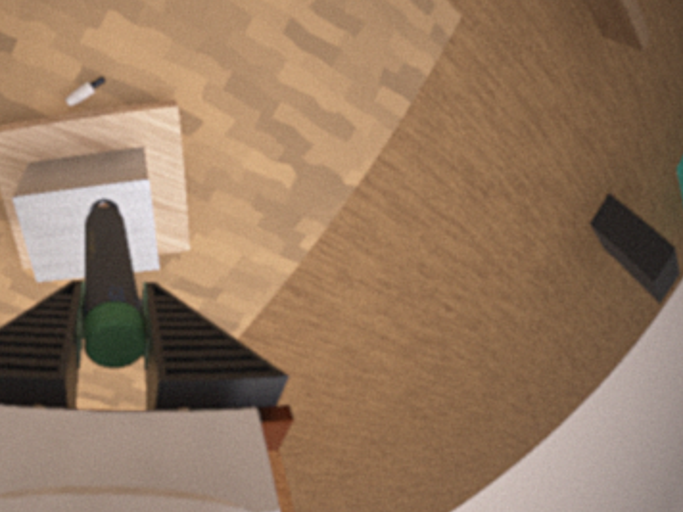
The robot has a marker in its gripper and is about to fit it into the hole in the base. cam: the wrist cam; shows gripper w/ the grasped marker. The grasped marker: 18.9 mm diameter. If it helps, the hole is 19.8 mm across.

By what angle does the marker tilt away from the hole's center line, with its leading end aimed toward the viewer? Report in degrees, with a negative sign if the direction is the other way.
-6.9
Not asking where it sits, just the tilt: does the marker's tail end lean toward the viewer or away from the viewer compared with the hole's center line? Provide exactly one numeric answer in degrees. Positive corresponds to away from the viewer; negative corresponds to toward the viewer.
-6.9
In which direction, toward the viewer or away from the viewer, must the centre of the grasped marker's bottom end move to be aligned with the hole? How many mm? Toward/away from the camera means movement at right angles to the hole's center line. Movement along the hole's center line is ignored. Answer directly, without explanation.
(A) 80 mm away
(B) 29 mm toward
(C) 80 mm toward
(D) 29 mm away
D
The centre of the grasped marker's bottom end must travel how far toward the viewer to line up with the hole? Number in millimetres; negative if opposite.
-29
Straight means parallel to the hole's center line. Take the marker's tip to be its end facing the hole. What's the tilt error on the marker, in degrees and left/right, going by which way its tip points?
3.3° left
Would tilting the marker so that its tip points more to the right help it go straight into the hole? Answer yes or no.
yes
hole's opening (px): (104, 212)
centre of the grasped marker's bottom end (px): (102, 203)
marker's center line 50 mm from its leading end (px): (106, 246)
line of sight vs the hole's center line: 29.2°
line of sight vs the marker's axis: 21.4°
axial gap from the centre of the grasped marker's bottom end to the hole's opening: 41 mm
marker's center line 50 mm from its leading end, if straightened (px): (99, 258)
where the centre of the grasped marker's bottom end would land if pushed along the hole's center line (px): (105, 171)
